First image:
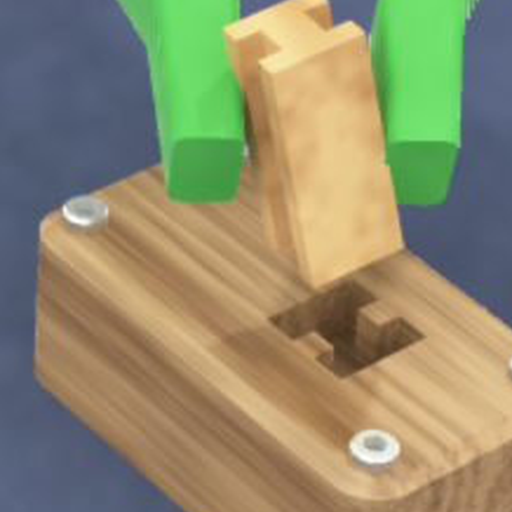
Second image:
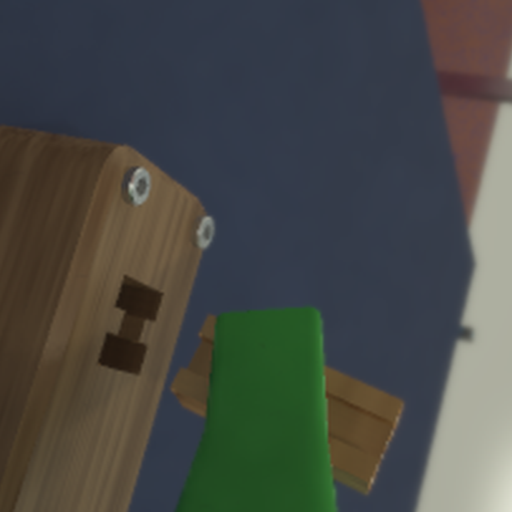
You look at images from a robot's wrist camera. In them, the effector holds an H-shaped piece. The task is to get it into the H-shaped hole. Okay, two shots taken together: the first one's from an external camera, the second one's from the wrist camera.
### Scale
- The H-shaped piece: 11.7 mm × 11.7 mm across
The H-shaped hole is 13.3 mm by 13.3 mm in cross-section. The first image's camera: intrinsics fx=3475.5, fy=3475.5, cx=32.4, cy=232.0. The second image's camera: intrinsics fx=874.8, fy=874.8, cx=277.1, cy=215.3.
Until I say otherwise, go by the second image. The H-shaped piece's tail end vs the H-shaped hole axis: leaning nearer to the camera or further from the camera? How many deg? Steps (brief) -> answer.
If it were straight, the H-shaped piece would be seen about 66° from end-on
It's seen about 75° from end-on
Its tail end leans 75 - 66 = 9° further from the camera, so its tip points nearer to the camera
Answer: 9° further
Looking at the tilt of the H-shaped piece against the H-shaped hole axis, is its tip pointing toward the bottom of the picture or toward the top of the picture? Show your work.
Tip at (195, 361)
20 mm back along its center line: (321, 419)
If it were straight, that would be at (324, 395)
The difference has a component of 25.3 px toward the bottom of the picture
At about 7.37 px/mm, that's 25.3 / 7.37 = 3.4 mm
Its tail end leans asin(3.4 / 20) = 10° that way, so its tip points toward the top of the picture
Answer: Up
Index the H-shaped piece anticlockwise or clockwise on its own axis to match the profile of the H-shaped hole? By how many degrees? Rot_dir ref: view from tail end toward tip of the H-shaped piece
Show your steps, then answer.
Across its tip, its midline runs from (176, 397) to (214, 326)
Matched to the H-shaped hole, that would run from (178, 399) to (212, 324)
So it's rolled about 12° clockwise
Answer: 12° anticlockwise
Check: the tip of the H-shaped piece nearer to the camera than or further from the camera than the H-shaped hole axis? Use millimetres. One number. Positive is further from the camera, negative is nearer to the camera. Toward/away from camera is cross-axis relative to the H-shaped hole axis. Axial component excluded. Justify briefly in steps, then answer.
The second image: tip at (195, 361), H-shaped hole at (132, 326)
The first image: tip at (334, 243), H-shaped hole at (346, 328)
Let g be the gap along the axis, d the offset away from the second image's camera, and s the offset downward in the second image
s ≈ 2.6 mm
In the second image it looks 10.2 mm out along the axis: 0.88 g + 0.48 d - 0.01 s = 10.2
In the first image it looks 9.5 mm out along the axis: 0.78 g - 0.46 d + 0.42 s = 9.5
Solving: g = 11.2 mm, d = 0.7 mm
Answer: 0.7
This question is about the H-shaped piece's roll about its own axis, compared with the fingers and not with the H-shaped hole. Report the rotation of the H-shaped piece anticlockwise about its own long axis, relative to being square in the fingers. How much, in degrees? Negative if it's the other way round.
24
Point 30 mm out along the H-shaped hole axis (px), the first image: (370, 119)
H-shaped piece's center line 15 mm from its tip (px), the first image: (314, 137)
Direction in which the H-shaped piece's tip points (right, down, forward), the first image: [0.20, 0.79, 0.58]
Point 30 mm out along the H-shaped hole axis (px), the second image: (319, 374)
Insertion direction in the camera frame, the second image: [-0.92, -0.17, 0.36]
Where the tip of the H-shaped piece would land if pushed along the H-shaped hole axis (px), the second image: (129, 344)
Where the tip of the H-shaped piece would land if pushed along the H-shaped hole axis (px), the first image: (326, 319)
